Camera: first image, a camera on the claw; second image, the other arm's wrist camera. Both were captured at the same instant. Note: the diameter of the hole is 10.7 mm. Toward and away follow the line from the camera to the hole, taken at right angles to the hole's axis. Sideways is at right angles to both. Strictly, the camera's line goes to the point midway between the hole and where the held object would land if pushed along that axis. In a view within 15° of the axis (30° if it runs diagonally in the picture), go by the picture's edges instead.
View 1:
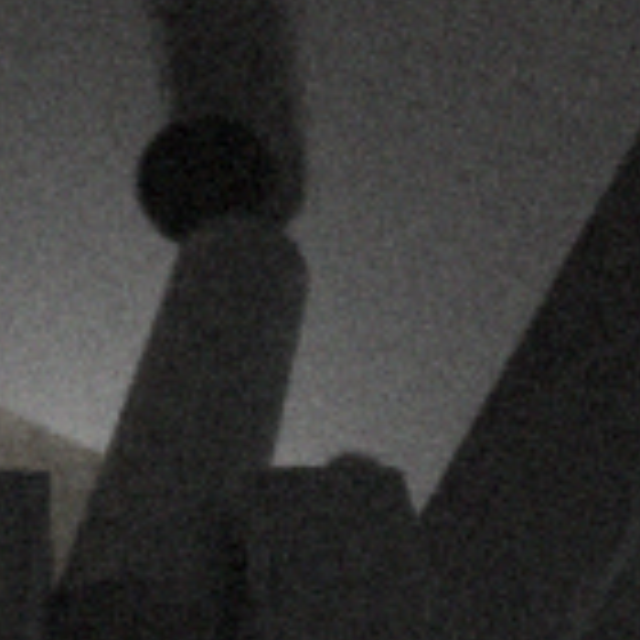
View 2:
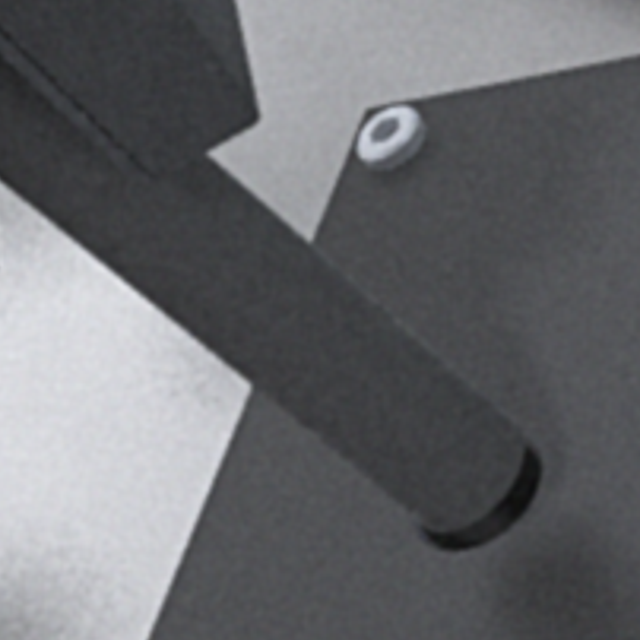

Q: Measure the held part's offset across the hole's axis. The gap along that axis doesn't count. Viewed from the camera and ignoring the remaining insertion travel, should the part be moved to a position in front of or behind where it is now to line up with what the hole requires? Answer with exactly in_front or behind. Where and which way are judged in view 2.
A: behind
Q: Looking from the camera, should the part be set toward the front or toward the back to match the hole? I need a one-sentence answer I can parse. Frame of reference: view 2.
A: It should be set toward the back.
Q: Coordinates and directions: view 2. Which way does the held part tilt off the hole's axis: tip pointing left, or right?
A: right
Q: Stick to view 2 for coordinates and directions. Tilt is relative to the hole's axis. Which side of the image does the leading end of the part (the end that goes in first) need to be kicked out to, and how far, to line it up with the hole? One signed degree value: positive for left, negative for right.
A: 8°
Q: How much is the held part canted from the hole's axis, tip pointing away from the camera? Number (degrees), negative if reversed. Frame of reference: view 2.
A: -4
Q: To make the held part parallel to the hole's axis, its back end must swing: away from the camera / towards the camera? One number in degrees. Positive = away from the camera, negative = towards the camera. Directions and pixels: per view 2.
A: -4
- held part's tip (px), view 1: (241, 278)
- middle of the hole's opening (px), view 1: (207, 182)
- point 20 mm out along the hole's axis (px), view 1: (214, 284)
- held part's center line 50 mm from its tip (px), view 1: (142, 624)
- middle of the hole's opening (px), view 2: (477, 491)
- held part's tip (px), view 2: (468, 472)
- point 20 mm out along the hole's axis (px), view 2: (344, 335)
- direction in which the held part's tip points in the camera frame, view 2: [0.69, 0.50, 0.53]
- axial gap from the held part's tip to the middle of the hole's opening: 6.9 mm
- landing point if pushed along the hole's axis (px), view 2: (512, 524)
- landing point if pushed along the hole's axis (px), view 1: (238, 243)
